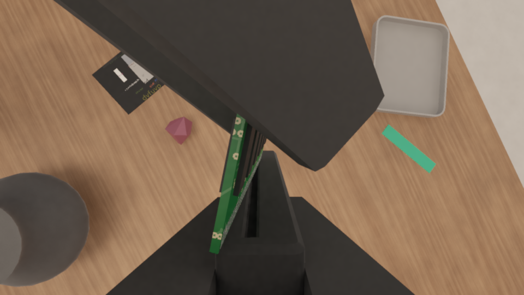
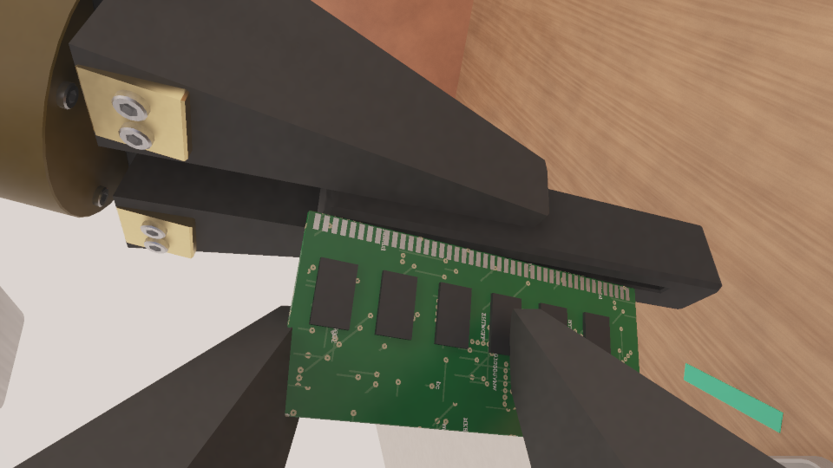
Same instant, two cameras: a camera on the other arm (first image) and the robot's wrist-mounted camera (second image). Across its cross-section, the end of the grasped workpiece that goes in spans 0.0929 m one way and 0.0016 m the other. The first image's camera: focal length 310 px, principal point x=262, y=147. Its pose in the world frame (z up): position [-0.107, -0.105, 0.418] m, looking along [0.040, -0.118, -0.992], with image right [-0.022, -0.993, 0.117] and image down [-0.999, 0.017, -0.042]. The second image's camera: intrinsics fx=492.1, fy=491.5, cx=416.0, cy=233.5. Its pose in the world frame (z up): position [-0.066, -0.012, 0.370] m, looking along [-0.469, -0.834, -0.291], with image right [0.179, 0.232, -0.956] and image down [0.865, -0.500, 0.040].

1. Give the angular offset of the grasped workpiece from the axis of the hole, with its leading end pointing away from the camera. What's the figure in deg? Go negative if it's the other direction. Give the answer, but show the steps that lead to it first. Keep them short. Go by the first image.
Leading end at x=246, y=184
10 mm back along its center line: x=253, y=154
If it were straight, that would be at x=246, y=154
The difference has a component of 0.1 px toward the camera
At about 0.54 px/mm, that's 0.1 / 0.54 = 0.2 mm
Its back end leans asin(0.2 / 10) = 1° that way, so its leading end points away from the camera
Answer: +1
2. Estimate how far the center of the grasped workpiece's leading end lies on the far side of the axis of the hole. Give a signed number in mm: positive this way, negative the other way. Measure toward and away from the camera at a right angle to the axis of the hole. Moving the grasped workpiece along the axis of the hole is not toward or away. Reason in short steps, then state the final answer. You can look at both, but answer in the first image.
The first image: leading end at x=246, y=184, hole at x=254, y=178
The second image: leading end at x=492, y=255, hole at x=519, y=263
Let g be the gap along the axis, d the offset away from the first image's camera, and s the offset to the right in the first image
s ≈ -2.5 mm
In the first image it looks -1.8 mm out along the axis: 0.97 g + 0.25 d = -1.8
In the second image it looks -6.3 mm across the axis (right is positive): 0.86 d - 0.52 s = -6.3
Solving: g = 0.4 mm, d = -8.8 mm
Answer: -8.8
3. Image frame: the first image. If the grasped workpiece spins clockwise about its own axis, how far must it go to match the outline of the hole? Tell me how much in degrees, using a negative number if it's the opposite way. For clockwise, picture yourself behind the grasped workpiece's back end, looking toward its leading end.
-5
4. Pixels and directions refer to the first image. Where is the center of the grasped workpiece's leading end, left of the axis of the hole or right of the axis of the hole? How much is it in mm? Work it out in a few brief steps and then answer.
Leading end at x=246, y=184, hole at x=254, y=178
Gap along the axis ≈ 0.4 mm
Pushed straight in, it lands at x=246, y=185
Its miss has a component of 7.4 px left
Scale that way ≈ 2.94 px/mm
Offset = 7.4 / 2.94 = 2.5 mm
Answer: 2.5 mm left
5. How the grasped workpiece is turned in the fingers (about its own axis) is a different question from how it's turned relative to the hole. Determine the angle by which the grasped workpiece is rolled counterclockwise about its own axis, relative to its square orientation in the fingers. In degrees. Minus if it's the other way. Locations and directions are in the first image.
-24
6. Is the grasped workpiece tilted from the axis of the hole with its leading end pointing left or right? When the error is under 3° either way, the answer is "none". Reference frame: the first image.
left
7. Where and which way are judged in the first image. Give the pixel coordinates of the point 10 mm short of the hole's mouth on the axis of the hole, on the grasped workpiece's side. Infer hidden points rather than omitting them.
x=254, y=150
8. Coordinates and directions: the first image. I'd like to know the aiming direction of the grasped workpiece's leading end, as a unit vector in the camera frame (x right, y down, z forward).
[-0.21, 0.96, 0.16]
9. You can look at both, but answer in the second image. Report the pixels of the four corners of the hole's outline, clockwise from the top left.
x=348, y=228, x=662, y=288, x=656, y=291, x=346, y=234
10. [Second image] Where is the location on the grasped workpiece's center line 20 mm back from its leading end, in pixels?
x=489, y=335
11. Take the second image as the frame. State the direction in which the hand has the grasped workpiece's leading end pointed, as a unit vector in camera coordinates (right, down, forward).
[0.09, -0.94, 0.34]
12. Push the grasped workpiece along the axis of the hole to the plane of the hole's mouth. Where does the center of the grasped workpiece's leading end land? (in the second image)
x=492, y=253
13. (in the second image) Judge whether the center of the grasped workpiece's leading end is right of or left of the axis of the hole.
left
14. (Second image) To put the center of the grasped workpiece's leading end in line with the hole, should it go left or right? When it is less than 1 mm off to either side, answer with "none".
right
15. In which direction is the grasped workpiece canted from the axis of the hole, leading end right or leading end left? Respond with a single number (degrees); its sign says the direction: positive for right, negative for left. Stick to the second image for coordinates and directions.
+7
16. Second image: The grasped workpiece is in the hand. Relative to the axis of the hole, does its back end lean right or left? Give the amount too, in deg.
7° left
